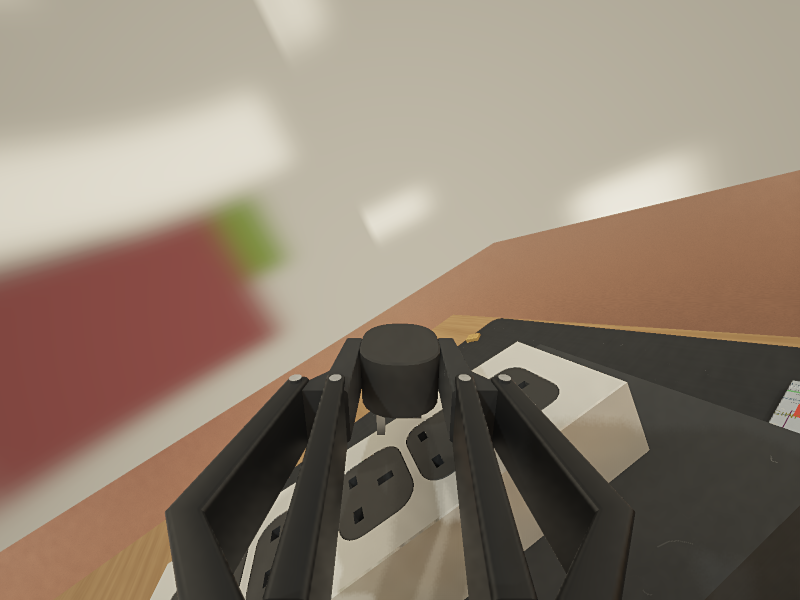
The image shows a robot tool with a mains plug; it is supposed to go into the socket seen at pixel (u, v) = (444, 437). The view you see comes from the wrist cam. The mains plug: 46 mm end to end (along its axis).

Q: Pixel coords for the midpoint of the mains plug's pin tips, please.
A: (400, 416)
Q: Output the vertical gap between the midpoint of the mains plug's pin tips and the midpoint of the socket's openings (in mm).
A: 17.0
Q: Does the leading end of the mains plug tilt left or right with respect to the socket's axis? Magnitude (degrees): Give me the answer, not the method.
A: 23.9 deg left
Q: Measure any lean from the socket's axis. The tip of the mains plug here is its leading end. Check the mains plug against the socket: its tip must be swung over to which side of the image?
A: Right
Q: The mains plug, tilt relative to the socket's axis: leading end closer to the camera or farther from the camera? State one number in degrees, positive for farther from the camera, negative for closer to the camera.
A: 10.6
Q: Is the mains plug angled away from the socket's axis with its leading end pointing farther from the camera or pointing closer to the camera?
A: Farther
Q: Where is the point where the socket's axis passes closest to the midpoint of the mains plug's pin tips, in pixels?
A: (431, 412)
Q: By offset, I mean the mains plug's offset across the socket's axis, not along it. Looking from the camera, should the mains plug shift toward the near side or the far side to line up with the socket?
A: Near side
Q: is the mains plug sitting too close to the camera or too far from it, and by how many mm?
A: too far from the camera, 11.6 mm
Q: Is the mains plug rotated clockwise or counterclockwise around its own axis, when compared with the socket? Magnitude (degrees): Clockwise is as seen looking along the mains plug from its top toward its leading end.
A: 18.1 deg clockwise
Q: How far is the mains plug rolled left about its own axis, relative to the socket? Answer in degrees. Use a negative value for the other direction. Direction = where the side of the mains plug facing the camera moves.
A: 18.1
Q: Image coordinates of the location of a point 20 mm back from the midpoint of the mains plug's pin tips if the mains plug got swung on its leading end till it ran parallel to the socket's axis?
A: (383, 386)
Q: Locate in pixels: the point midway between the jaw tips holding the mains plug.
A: (399, 358)
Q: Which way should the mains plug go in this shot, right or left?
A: It should go right.
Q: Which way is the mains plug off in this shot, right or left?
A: It's off to the left.
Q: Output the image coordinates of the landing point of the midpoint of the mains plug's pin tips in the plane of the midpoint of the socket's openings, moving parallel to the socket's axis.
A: (413, 440)
